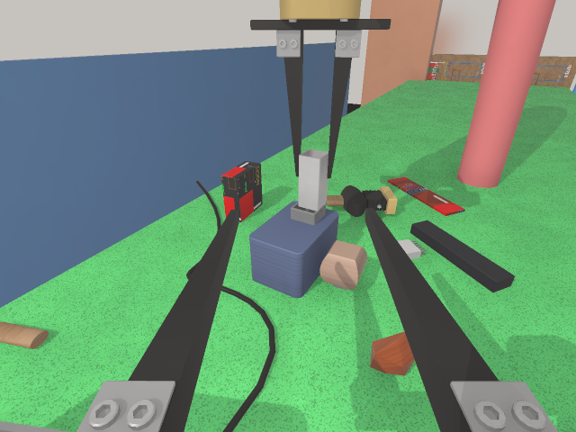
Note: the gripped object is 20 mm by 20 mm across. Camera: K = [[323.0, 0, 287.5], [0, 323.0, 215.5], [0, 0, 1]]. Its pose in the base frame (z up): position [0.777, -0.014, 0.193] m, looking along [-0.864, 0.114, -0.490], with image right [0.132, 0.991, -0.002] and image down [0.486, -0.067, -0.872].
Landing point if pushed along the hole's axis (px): [312, 204]

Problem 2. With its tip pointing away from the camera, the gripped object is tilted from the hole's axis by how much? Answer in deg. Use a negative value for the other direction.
0.0
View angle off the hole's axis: 62.5°

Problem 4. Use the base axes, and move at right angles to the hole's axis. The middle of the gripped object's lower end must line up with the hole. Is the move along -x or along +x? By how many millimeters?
+x, 1.9 mm
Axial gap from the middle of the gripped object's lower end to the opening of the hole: 0.1 mm
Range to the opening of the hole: 29.5 cm
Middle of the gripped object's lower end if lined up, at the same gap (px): [308, 205]

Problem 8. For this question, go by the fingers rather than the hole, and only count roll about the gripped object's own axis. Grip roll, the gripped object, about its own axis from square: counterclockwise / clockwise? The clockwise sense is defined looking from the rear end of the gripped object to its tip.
Clockwise

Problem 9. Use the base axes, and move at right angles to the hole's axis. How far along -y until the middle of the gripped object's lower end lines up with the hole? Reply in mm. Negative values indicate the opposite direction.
3.9
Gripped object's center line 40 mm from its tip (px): [313, 162]
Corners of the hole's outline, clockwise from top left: [293, 207], [303, 198], [323, 203], [313, 213]

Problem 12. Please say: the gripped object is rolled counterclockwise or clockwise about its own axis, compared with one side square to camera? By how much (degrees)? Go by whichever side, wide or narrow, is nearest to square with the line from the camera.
Clockwise, 25.5°
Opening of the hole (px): [308, 205]
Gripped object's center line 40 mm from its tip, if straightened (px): [313, 162]

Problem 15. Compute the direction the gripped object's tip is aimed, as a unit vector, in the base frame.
[0.00, 0.00, -1.00]
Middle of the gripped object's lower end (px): [312, 204]

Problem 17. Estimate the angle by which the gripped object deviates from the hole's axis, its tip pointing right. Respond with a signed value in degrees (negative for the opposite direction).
0.0
